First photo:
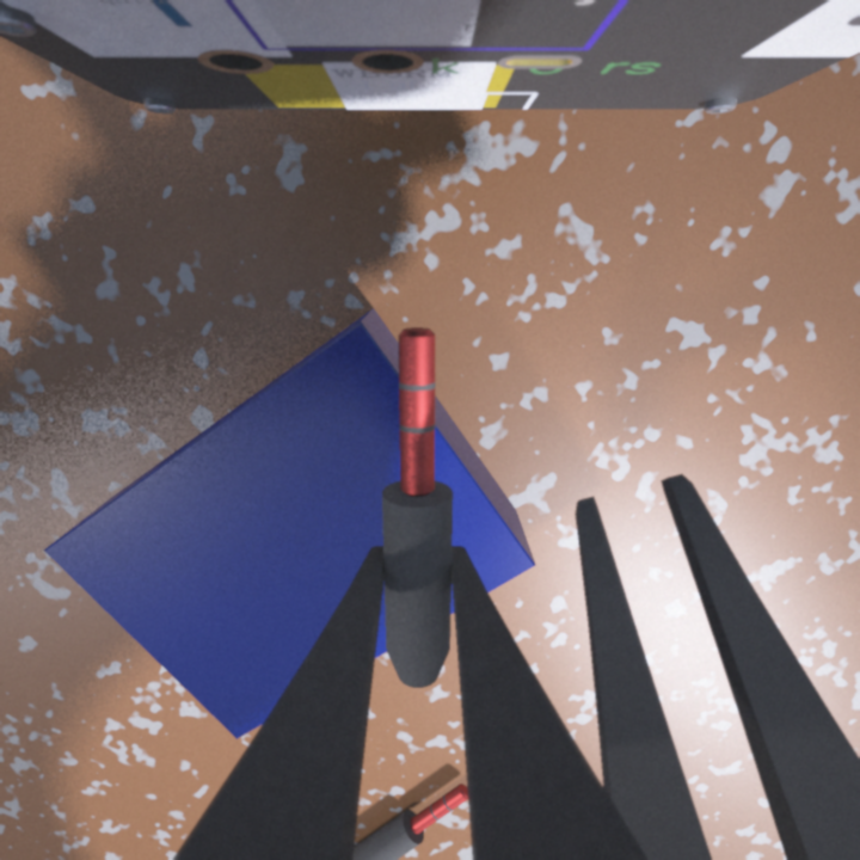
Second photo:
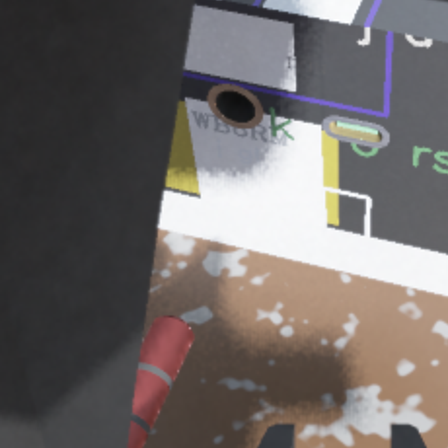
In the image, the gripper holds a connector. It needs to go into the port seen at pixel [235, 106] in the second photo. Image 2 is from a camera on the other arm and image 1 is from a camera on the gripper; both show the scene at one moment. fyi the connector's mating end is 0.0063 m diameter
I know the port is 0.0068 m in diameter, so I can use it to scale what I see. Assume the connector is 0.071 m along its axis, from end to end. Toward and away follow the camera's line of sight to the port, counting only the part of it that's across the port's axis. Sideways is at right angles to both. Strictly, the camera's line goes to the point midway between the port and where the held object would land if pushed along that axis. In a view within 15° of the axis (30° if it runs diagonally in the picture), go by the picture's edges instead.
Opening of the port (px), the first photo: (387, 62)
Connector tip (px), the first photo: (416, 329)
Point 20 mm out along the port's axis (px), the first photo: (390, 223)
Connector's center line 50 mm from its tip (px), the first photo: (417, 585)
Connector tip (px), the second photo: (176, 324)
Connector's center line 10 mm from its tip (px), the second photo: (148, 382)
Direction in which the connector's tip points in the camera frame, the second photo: [0.28, -0.73, 0.62]
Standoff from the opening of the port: 3.6 cm
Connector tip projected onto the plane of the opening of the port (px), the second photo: (260, 152)
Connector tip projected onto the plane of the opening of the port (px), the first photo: (415, 83)
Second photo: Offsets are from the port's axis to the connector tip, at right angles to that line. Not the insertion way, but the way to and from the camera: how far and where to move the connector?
7 mm closer to the camera
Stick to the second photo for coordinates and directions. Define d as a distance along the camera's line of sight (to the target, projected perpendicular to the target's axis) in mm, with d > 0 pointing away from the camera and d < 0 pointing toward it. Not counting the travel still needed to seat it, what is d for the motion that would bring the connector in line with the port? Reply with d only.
-7
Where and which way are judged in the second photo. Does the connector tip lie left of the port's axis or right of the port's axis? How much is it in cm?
Right, 0.7 cm
